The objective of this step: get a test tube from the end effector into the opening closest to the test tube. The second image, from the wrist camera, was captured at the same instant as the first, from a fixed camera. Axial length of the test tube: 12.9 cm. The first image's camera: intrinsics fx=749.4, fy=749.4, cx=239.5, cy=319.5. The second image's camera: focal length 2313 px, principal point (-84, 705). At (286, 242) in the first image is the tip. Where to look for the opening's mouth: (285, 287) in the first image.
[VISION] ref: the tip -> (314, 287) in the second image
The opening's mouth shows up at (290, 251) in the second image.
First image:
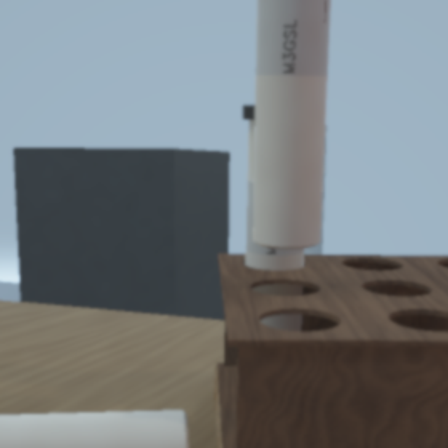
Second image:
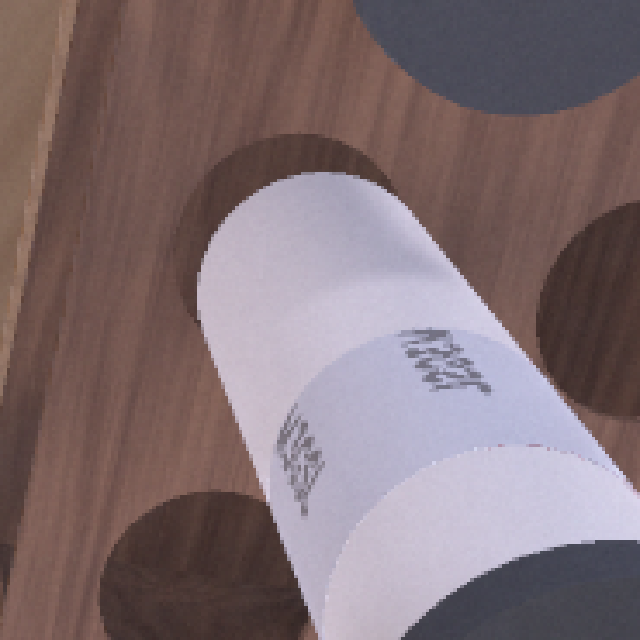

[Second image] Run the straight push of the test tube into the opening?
Yes. It's lined up and straight, so push it straight in.
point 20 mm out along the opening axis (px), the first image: (287, 239)
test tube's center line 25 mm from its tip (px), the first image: (288, 180)
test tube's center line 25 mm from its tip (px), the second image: (349, 349)
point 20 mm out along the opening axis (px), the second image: (317, 292)
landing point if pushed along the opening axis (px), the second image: (289, 250)
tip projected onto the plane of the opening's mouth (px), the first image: (285, 287)
